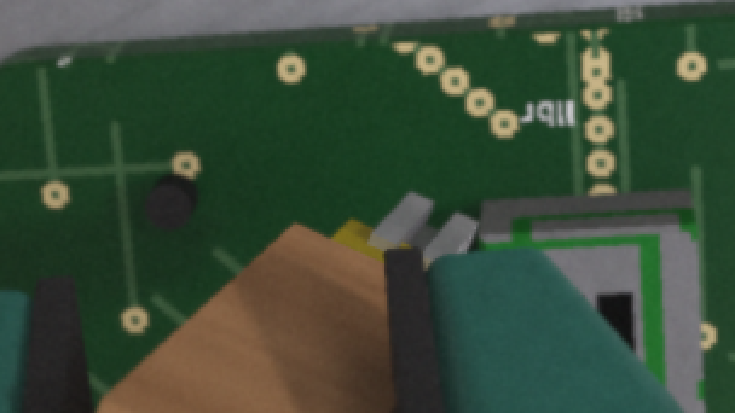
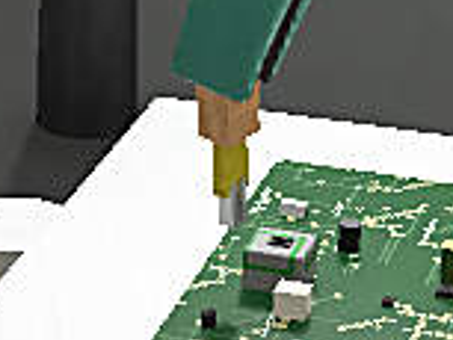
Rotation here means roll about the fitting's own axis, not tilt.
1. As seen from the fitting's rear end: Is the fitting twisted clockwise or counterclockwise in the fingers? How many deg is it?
clockwise, 27 degrees
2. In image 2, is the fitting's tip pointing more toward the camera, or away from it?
away
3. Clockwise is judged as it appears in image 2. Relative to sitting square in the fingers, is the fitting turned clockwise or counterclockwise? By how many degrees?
clockwise, 27 degrees
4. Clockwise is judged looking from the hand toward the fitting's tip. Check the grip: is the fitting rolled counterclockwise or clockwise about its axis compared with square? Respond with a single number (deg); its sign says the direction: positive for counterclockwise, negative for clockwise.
-27
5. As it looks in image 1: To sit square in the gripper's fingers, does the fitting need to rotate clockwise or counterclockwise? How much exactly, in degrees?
counterclockwise, 27 degrees
